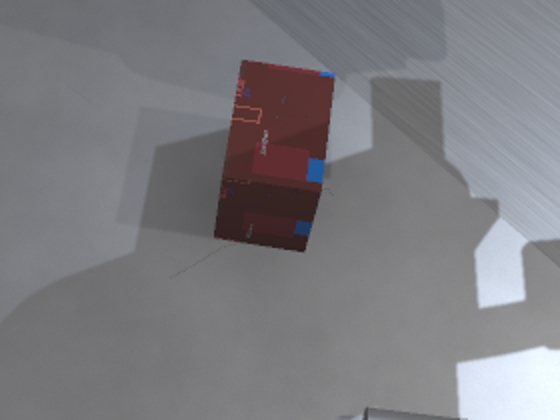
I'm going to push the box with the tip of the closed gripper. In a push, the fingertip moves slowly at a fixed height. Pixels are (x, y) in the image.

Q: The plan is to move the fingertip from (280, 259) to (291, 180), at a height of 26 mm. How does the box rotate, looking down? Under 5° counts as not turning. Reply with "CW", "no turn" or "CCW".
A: CCW
